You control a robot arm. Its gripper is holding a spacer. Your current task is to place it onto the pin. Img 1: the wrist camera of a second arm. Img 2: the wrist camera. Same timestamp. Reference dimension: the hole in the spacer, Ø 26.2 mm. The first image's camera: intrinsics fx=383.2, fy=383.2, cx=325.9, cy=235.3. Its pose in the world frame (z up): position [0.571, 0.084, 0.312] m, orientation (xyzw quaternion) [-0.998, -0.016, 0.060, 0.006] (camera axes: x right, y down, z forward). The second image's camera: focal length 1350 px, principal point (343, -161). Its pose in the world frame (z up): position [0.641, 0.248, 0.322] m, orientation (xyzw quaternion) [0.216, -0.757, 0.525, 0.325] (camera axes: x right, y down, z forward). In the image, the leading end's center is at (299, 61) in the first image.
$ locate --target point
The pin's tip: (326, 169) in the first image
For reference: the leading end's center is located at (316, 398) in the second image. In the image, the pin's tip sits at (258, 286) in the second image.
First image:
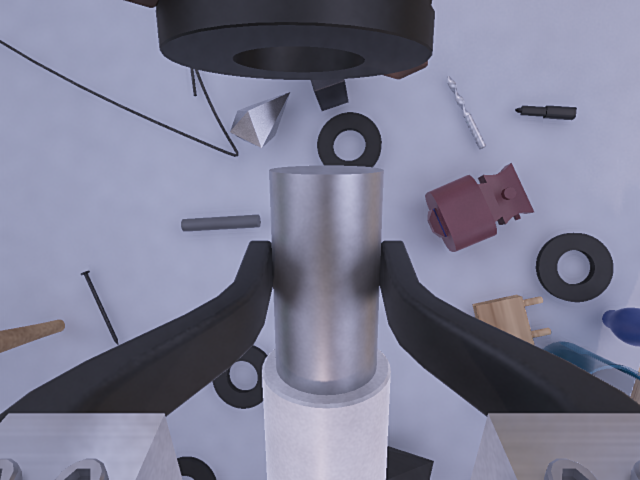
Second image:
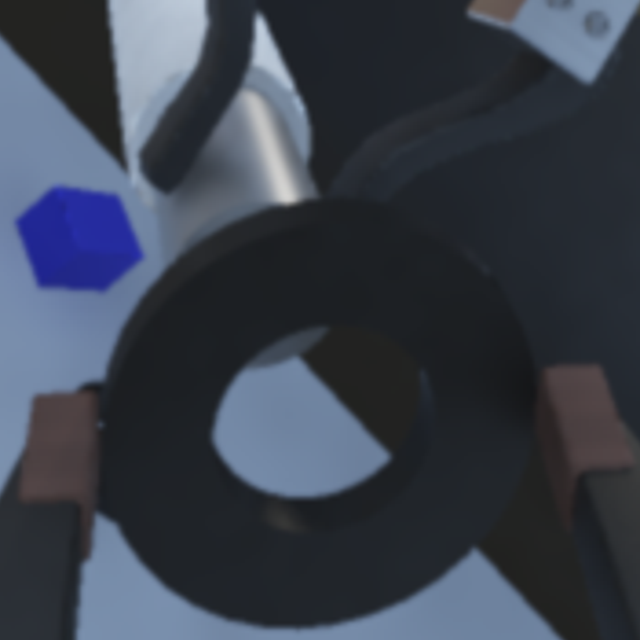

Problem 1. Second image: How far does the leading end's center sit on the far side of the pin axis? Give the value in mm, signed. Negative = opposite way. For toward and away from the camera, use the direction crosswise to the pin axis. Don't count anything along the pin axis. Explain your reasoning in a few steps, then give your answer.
The second image: leading end at (316, 398), pin at (258, 286)
The first image: leading end at (299, 61), pin at (326, 169)
Let g be the gap along the axis, d the offset away from the second image's camera, and s the offset to the right in the second image
s ≈ 3.0 mm
In the second image it looks 14.4 mm out along the axis: 0.49 g + 0.87 d - 0.01 s = 14.4
In the first image it looks 21.4 mm out along the axis: 1.0 g + 0.05 d - 0.06 s = 21.4
Solving: g = 21.4 mm, d = 4.6 mm
Answer: 4.6
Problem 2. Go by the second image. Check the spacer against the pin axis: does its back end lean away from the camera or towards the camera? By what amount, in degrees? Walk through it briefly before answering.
If it were straight, the spacer would be seen about 34° from end-on
It's seen about 34° from end-on
Its back end leans 34 - 34 = 0°
Answer: 0°
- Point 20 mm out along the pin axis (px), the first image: (326, 68)
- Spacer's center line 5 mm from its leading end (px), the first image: (298, 34)
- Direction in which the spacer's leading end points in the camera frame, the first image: [0.00, 0.97, 0.25]
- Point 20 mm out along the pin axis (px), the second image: (280, 367)
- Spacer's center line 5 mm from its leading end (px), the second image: (323, 422)
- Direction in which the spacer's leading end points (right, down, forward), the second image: [-0.20, -0.18, 0.96]
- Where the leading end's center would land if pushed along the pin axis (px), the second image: (287, 307)
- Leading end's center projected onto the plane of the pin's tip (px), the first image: (301, 169)
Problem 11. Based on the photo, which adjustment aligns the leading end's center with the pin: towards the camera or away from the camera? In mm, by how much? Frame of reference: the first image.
Towards, 0.6 mm
